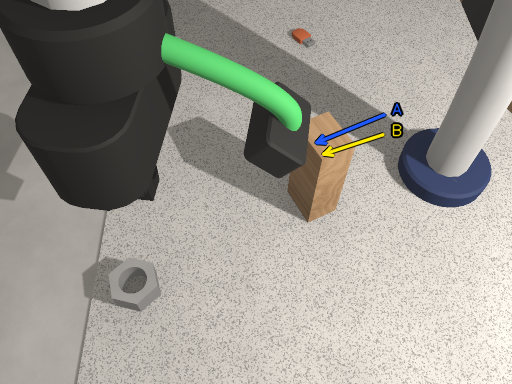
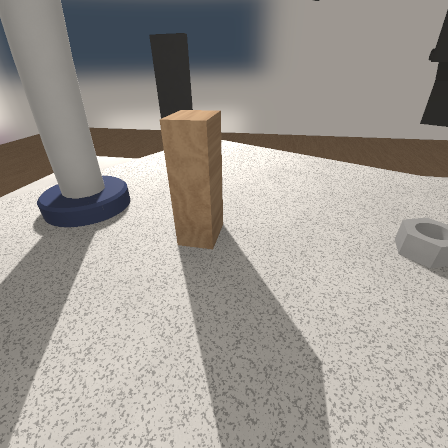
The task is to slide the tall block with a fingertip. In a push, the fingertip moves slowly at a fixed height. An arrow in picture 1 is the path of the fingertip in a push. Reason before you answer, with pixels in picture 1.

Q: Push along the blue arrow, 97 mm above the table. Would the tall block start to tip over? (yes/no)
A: Center of mass: (317, 171)
Path: (384, 114) to (316, 142)
The push is 97 mm up, and the edge of the base is 16 mm past the center of mass.
Tipping takes table friction over about 0.2, and most tables have more.
Answer: yes
